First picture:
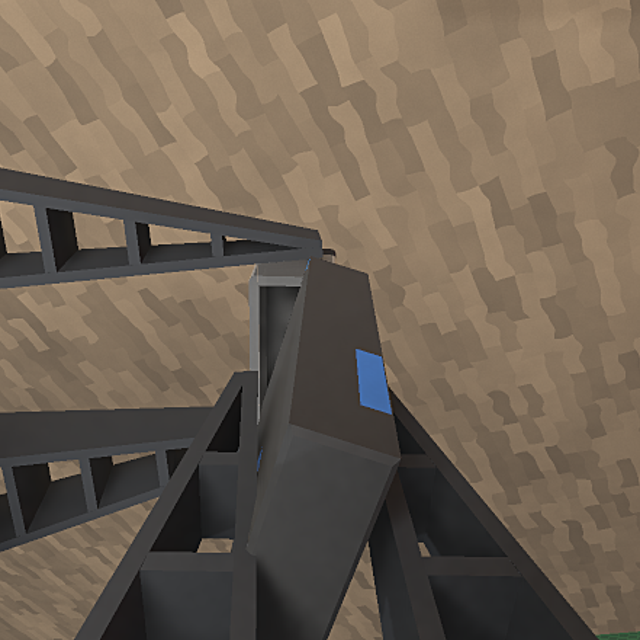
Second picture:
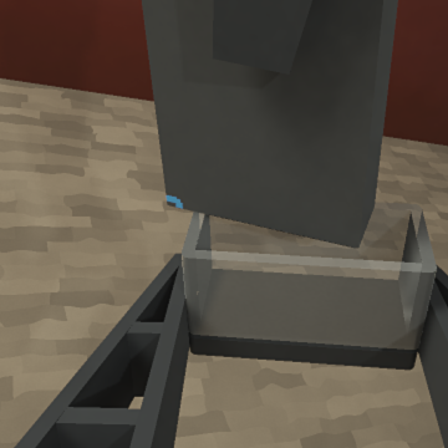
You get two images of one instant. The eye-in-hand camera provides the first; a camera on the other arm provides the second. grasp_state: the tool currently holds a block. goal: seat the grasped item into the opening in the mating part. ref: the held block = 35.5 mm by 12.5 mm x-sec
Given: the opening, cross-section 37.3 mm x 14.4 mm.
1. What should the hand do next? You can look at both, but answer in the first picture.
Roll the block 16.4° counterclockwise, as seen from its tail end. Move the block 4.1 mm left and 7.3 mm away from the camera. Then guide it straight in.
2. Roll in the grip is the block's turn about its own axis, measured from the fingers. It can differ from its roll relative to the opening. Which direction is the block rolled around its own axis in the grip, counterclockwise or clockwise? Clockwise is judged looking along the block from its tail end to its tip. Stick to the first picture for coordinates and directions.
Clockwise
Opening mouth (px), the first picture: (291, 366)
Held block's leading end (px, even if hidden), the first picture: (313, 339)
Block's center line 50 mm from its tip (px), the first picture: (304, 460)
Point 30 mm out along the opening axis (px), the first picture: (282, 435)
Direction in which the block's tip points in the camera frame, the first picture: [0.12, -0.29, 0.95]
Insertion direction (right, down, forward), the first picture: [0.12, -0.31, 0.94]
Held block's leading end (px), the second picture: (270, 209)
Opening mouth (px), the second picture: (307, 229)
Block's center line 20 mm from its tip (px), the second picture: (269, 110)
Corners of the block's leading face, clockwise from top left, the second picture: (199, 176), (369, 211), (354, 248), (173, 206)
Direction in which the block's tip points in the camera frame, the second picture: [0.02, 0.84, 0.55]
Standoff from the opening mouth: 0.5 mm
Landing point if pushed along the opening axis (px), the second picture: (270, 211)
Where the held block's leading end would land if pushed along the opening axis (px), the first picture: (313, 338)
